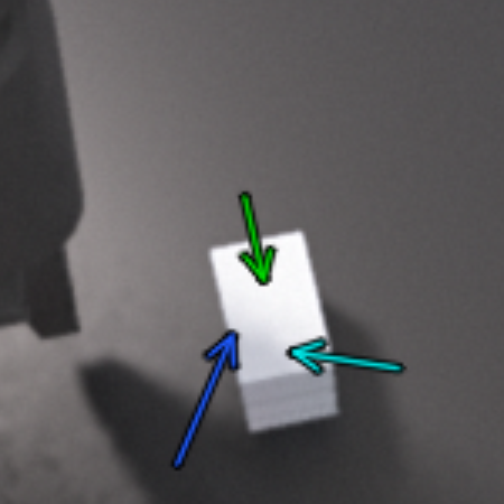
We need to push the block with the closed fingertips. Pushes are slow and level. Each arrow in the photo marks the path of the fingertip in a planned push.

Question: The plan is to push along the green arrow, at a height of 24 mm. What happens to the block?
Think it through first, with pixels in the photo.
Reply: The push goes from (244, 196) to (263, 279).
In the photo, it goes mostly down.
The center of mass is at (275, 333). Projected to the push's height, it's at (272, 315).
The push's line passes through the center of mass.
Pushing down, through the center of mass, slides it with almost no turn.
Answer: It slides along with almost no turn.
